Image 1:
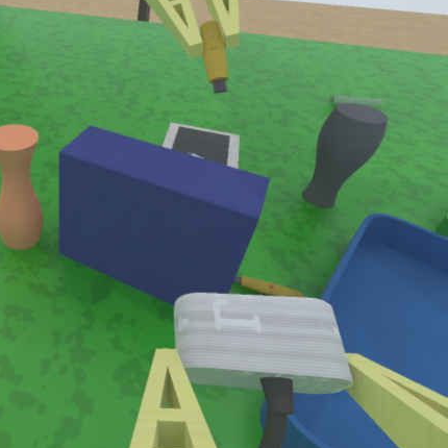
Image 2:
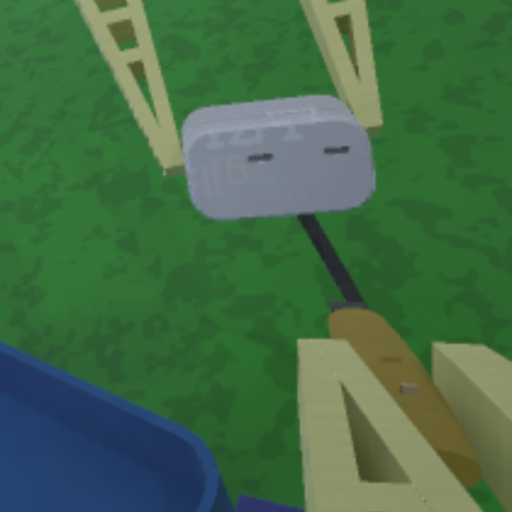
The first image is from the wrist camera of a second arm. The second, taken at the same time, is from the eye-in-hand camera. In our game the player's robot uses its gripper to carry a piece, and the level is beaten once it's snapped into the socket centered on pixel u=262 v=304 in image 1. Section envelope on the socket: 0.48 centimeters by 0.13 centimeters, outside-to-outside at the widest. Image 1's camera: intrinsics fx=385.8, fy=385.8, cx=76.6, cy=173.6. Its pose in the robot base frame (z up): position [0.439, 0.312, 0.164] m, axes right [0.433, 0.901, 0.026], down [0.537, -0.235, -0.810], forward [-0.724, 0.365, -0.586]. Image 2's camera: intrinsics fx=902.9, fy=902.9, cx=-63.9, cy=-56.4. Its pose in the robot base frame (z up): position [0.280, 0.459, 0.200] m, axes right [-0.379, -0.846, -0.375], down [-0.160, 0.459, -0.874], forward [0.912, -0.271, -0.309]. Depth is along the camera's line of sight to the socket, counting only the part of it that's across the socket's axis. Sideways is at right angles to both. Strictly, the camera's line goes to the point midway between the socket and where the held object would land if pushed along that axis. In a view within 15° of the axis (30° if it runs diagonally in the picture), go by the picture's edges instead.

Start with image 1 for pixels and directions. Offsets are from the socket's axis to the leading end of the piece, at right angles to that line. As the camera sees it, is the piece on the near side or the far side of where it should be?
the near side

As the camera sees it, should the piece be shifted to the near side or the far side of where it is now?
the far side

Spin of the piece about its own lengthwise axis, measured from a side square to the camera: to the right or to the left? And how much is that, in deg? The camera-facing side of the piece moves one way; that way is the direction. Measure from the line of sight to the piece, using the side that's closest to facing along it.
Hard to tell from this view: probably between 0 degrees and 36 degrees right. I'd look again from closer, or from another side.

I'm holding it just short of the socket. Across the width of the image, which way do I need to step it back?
To the right.

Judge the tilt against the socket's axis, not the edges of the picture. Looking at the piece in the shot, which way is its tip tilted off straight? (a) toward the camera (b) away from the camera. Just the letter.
b

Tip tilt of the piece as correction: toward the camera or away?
As correction, the tip should be tilted 6° toward the camera.

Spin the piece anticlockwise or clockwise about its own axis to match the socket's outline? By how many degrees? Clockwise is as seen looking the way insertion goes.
Anticlockwise, 8 degrees
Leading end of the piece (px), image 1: (220, 91)
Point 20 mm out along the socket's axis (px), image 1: (249, 230)
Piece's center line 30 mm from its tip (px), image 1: (210, 32)
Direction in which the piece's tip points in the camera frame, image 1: [-0.07, 0.85, -0.52]
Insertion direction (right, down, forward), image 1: [-0.11, 0.80, -0.60]
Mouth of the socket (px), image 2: (260, 158)
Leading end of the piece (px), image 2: (346, 304)
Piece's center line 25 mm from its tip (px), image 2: (407, 410)
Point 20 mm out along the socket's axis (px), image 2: (274, 196)
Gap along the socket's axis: 69.3 mm
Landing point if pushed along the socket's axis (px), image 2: (270, 129)
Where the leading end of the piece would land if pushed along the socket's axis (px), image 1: (255, 295)

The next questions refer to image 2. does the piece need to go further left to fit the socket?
yes

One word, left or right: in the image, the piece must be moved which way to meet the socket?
left
